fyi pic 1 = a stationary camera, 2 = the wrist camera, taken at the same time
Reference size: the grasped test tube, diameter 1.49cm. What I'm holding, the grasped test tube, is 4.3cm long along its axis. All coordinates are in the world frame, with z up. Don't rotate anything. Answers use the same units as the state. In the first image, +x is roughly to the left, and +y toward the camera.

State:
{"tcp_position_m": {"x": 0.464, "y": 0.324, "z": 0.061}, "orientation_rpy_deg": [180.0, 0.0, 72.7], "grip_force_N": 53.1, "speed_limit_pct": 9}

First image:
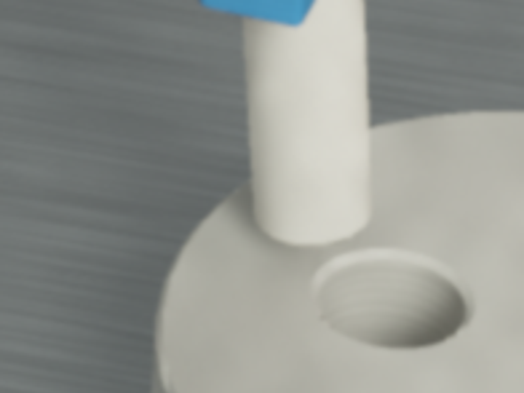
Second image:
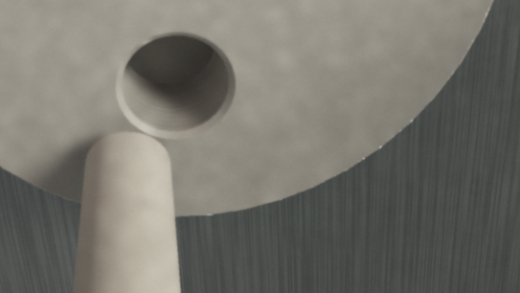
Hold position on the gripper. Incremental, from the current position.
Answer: {"x": 0.000, "y": 0.000, "z": 0.000}
